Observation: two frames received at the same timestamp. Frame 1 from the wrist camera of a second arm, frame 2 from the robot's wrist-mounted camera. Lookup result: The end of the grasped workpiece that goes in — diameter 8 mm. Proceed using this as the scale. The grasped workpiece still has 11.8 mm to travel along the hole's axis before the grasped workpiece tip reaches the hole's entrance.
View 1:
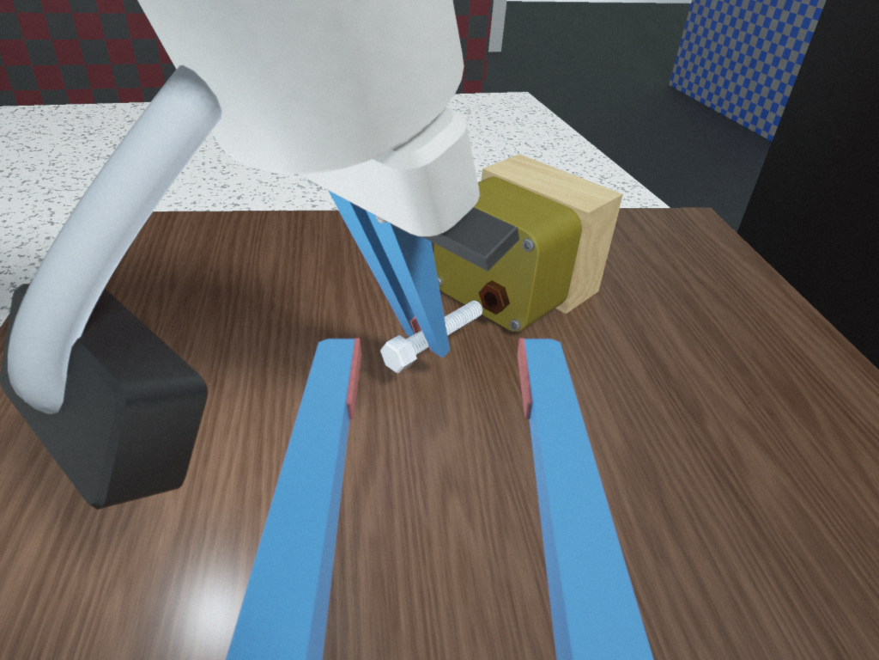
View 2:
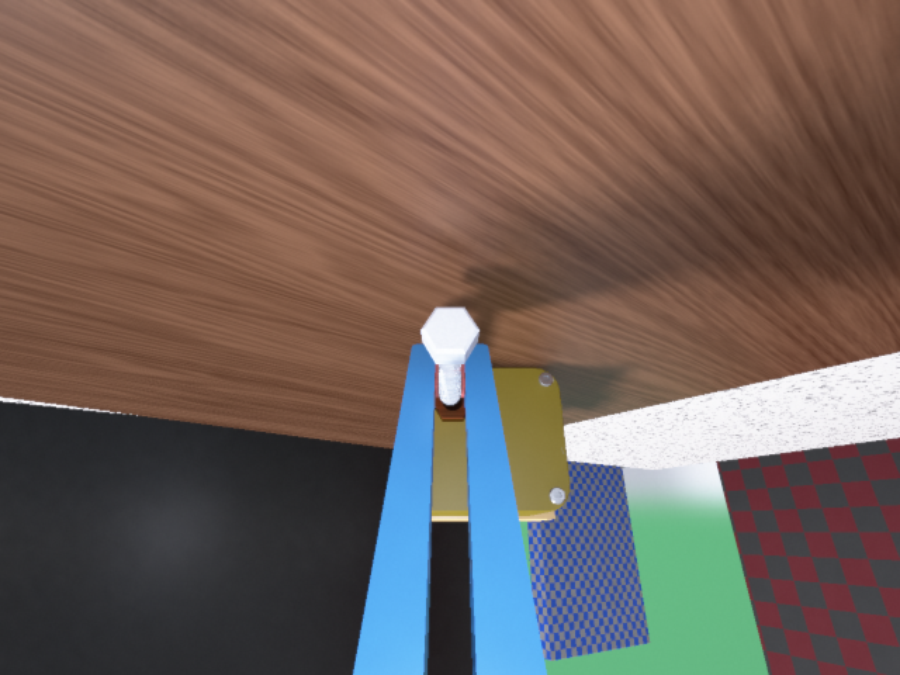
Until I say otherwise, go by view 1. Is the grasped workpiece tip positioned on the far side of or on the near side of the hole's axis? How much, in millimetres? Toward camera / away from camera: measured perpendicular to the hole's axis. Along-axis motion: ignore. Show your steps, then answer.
View 1: leading end at [476, 308], hole at [490, 299]
View 2: leading end at [450, 394], hole at [452, 400]
Let g be the gap along the axis, d the offset away from view 1's camera, and s the offset downward in view 1
s ≈ 0.0 mm
In view 1 it looks 7.6 mm out along the axis: 0.74 g + 0.68 d = 7.6
In view 2 it looks -1.0 mm across the axis (right is positive): 0.64 d - 0.77 s = -1.0
Solving: g = 11.7 mm, d = -1.6 mm
Answer: 1.6 mm to the near side
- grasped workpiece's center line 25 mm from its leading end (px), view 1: [439, 329]
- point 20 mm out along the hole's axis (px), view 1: [463, 316]
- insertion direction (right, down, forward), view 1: [0.68, -0.40, 0.61]
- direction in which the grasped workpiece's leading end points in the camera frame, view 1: [0.68, -0.40, 0.61]
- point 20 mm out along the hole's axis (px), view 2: [453, 384]
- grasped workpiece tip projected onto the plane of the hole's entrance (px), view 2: [450, 403]
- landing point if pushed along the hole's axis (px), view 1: [492, 298]

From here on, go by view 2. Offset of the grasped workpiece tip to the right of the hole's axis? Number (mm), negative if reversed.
-1.0

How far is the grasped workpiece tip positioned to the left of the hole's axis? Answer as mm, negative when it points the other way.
1.0
